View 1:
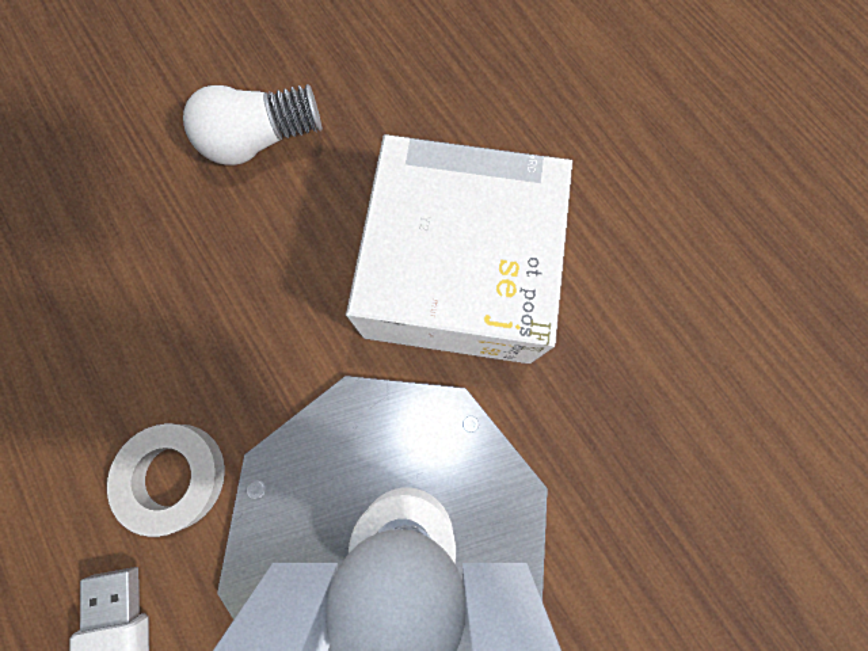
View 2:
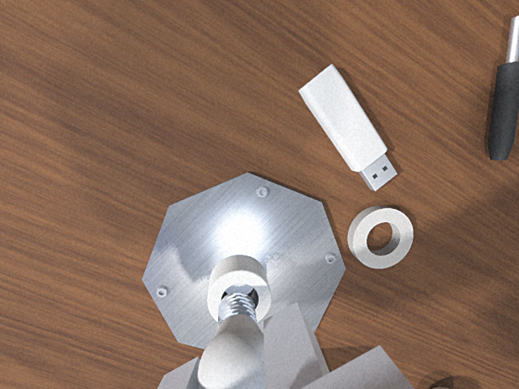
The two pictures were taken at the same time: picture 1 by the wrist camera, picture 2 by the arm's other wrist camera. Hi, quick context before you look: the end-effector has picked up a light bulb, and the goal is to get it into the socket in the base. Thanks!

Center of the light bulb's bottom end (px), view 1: (408, 556)
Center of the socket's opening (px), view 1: (401, 552)
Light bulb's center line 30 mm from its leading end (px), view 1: (396, 608)
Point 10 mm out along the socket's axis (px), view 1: (398, 565)
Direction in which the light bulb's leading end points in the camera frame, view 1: [0.01, 0.23, 0.97]
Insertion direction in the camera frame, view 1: [0.00, 0.23, 0.97]
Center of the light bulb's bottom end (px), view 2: (236, 307)
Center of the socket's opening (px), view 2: (240, 300)
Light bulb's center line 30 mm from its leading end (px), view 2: (240, 375)
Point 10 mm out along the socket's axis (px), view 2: (241, 317)
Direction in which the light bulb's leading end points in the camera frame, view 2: [-0.12, -0.20, 0.97]
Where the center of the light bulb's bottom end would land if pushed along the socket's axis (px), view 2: (236, 302)
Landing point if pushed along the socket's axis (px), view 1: (408, 552)
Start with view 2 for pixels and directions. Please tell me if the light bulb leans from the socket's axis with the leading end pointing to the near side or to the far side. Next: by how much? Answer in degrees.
0°
